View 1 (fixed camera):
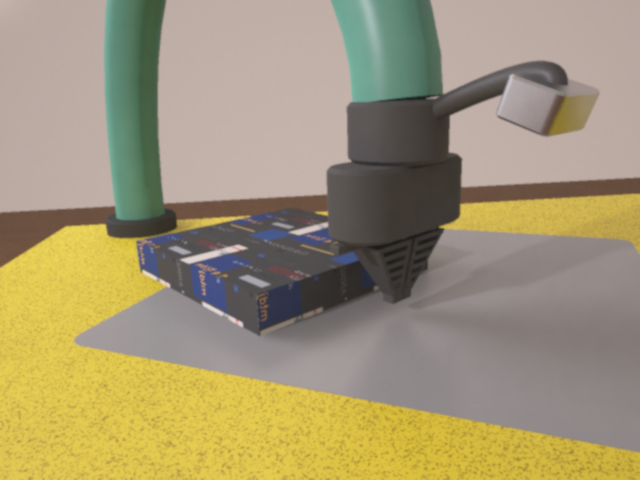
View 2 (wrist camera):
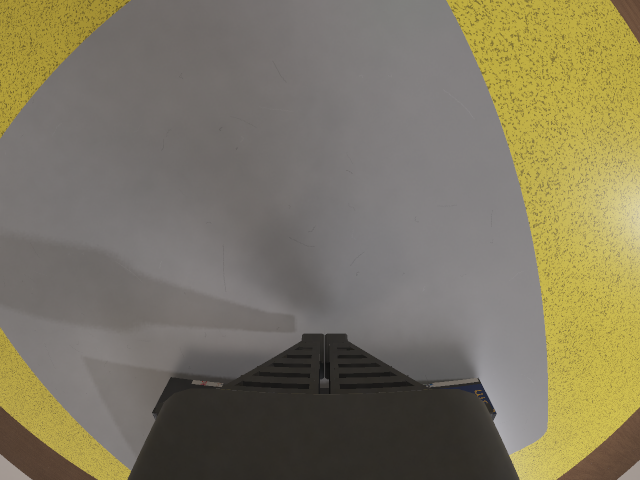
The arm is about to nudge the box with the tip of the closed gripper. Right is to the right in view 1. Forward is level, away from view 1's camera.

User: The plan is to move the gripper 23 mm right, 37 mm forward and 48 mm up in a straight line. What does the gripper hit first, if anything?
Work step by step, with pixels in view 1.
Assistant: Path of the gripper's tip: [397, 298] to [419, 225]
Height above the table: 12 mm to 60 mm
Nothing is in the way.
Answer: Nothing
